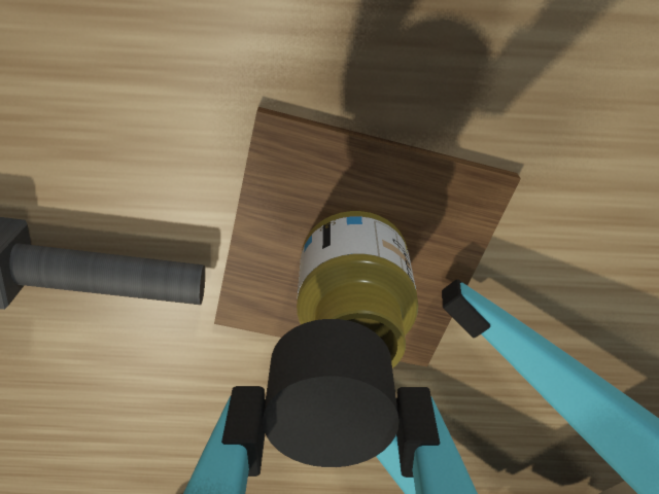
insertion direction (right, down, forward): [0.01, -0.54, 0.84]
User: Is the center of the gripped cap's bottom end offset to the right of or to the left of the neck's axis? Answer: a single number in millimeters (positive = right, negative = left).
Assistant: -8.1
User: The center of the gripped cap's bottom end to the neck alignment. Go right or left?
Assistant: right
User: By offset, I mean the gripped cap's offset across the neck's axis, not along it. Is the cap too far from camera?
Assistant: No
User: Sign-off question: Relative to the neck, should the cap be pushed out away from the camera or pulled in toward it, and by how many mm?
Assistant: Out away from the camera, 2.3 mm
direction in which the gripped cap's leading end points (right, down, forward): [0.01, -0.54, 0.84]
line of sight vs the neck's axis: 42.9°
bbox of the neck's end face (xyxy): [315, 313, 404, 379]
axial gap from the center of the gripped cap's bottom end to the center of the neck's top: 8.8 mm
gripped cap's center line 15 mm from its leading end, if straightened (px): (330, 407)
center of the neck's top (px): (359, 347)
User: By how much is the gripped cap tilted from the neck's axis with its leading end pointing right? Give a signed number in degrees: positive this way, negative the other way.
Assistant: 0.0
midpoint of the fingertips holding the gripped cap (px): (330, 403)
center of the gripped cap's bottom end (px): (330, 364)
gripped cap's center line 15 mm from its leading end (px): (330, 408)
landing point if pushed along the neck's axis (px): (331, 342)
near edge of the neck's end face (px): (359, 313)
